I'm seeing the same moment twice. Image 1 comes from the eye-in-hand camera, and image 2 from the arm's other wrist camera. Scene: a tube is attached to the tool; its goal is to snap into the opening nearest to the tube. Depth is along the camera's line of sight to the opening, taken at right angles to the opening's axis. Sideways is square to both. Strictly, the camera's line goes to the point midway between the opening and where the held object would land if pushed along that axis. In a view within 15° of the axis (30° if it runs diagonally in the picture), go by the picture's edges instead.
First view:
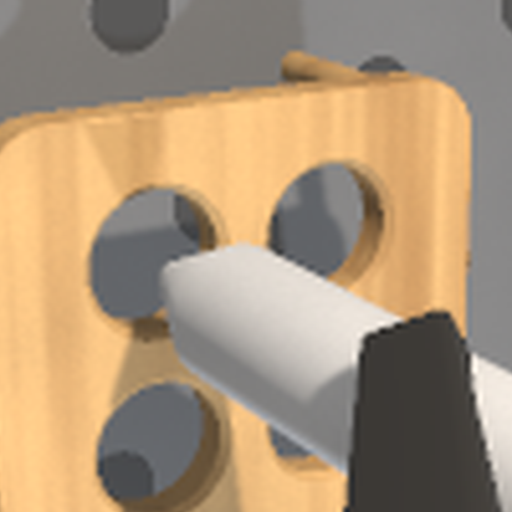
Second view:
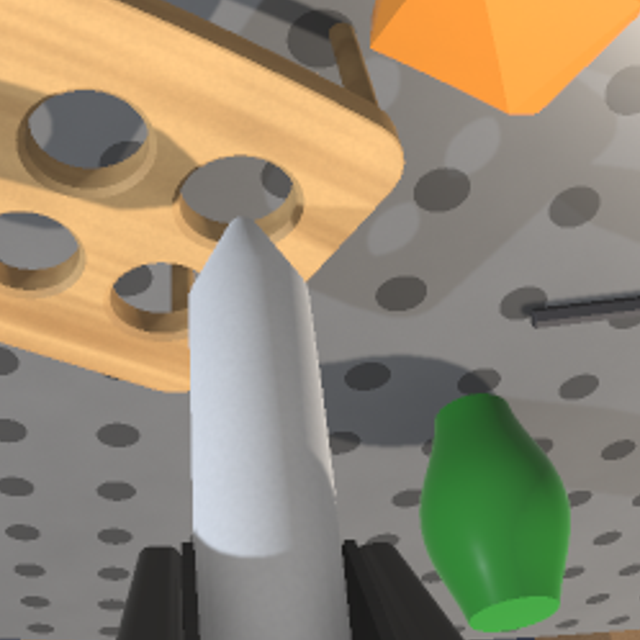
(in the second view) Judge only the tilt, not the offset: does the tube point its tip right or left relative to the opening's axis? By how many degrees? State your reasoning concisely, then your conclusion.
Tip at (242, 226)
50 mm back along its center line: (265, 516)
If it were straight, that would be at (265, 517)
The difference has a component of 0.2 px right
At about 8.43 px/mm, that's 0.2 / 8.43 = 0.0 mm
Its tail end leans asin(0.0 / 50) = 0° that way
Answer: 0 degrees
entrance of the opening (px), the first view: (159, 263)
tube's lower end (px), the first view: (173, 277)
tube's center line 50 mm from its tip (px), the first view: (402, 412)
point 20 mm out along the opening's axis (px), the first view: (236, 308)
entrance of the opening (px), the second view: (238, 206)
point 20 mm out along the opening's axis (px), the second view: (245, 298)
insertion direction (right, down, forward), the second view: [-0.01, -0.81, 0.58]
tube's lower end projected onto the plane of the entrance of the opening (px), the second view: (240, 202)
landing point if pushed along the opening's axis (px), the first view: (153, 265)
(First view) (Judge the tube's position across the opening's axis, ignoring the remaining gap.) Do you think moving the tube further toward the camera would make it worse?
Yes
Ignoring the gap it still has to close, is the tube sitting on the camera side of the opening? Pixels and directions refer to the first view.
Yes
